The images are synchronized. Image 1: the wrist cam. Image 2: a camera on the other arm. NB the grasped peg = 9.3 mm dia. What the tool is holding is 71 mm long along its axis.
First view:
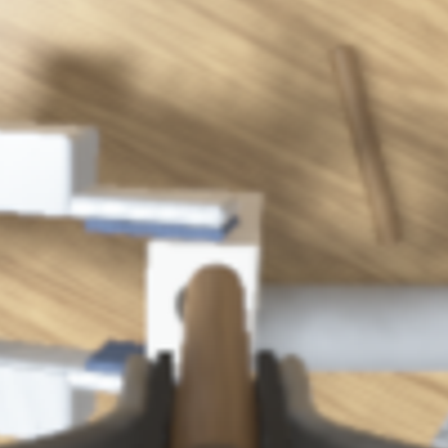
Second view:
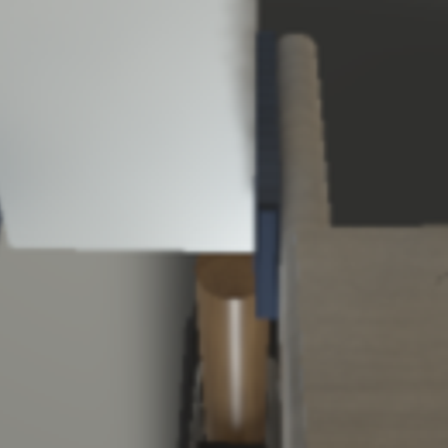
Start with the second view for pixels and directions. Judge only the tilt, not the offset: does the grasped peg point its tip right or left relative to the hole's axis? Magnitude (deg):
0°

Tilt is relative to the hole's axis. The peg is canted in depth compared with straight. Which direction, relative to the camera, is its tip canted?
Toward the camera

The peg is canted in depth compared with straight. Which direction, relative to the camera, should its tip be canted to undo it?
Away from the camera

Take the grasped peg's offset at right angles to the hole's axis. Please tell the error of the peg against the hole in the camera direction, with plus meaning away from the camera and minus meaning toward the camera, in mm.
+2.8 mm

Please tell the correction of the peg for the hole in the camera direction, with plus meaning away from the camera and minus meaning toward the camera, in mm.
-2.8 mm

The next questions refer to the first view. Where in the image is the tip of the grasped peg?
(215, 290)

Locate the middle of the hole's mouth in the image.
(202, 306)

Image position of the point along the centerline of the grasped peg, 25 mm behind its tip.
(215, 339)

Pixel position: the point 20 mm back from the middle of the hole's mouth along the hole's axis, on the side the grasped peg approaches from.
(193, 340)

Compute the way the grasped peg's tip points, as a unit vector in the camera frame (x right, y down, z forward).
[0.00, -0.19, 0.98]

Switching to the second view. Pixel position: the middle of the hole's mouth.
(150, 180)

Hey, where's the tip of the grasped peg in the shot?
(232, 268)

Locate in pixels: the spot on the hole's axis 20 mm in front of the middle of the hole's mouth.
(159, 282)

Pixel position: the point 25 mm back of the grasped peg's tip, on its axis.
(234, 358)

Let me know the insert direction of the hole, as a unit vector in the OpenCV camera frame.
[0.00, -0.77, -0.64]

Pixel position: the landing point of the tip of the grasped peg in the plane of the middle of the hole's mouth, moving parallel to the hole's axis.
(231, 157)

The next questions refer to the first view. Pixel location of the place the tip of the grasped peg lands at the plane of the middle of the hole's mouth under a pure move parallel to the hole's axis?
(222, 258)

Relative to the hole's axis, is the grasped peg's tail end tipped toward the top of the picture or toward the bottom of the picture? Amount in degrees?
0°
